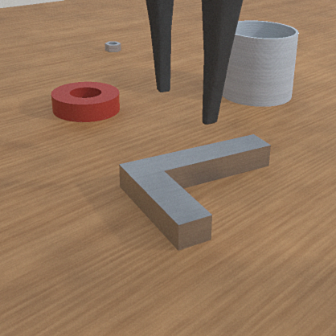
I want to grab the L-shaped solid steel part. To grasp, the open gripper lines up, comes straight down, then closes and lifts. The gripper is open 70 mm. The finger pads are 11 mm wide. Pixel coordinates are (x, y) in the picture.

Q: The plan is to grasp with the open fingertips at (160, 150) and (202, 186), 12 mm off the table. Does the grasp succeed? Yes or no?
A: Yes
